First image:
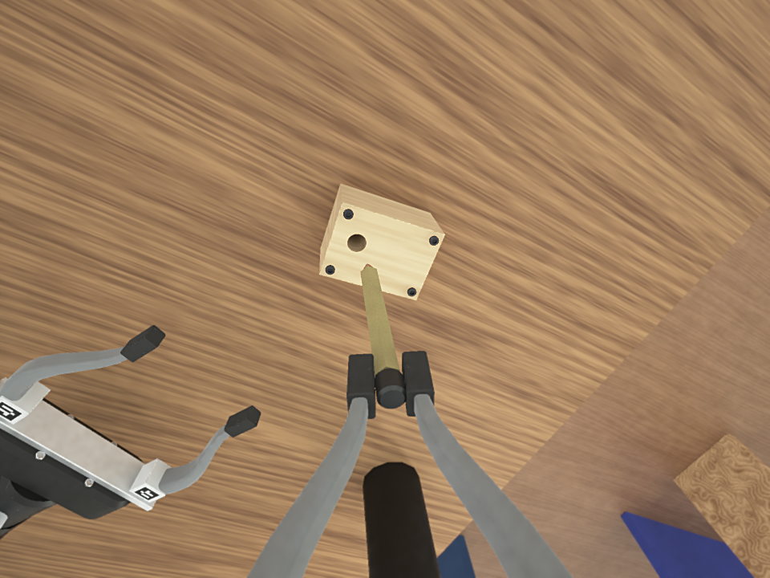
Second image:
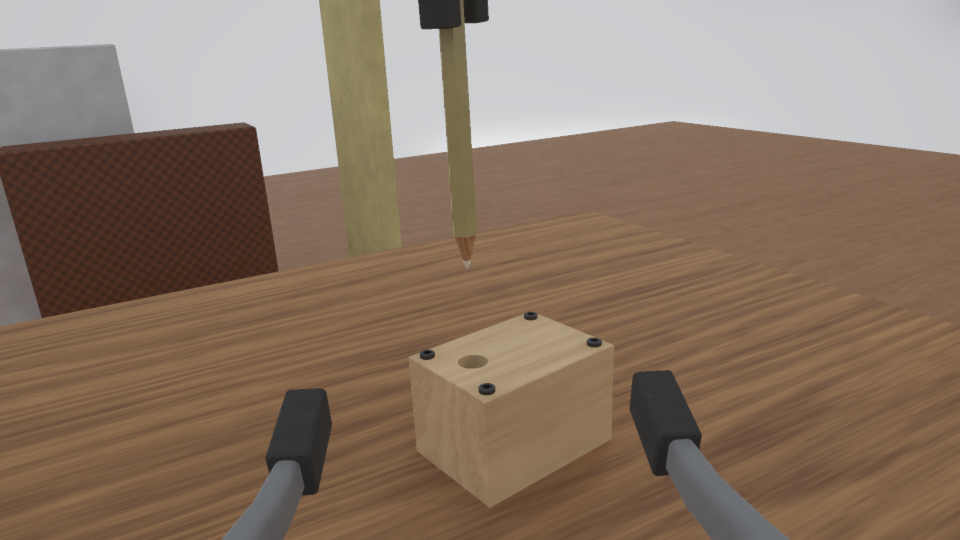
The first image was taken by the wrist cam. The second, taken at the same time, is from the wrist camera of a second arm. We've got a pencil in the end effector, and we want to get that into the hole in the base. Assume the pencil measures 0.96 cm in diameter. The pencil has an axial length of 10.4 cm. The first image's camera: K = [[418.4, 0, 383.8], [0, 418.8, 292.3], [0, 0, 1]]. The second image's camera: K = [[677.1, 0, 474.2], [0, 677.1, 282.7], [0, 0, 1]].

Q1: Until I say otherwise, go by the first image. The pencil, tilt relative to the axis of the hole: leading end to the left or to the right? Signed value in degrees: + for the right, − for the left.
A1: 0
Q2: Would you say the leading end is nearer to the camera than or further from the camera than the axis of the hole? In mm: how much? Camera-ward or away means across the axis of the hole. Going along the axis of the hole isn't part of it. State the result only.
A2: nearer, 2.1 mm
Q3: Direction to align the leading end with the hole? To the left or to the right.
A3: left
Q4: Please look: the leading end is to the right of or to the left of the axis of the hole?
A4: right
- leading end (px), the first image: (367,263)
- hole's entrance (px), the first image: (356,243)
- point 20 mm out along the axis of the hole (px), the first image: (358,256)
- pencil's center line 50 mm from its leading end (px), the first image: (376,311)
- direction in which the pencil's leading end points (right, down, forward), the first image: [-0.11, -0.46, 0.88]
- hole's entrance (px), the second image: (472,361)
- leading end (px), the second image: (467,268)
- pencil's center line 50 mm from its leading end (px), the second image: (458,132)
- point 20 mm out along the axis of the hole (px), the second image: (470,314)
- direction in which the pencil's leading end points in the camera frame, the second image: [0.06, 0.94, 0.34]
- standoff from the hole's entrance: 36.8 mm
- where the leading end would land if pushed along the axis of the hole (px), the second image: (472,356)
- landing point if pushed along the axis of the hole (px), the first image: (362,238)
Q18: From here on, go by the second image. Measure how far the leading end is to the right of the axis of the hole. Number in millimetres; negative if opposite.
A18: -0.2
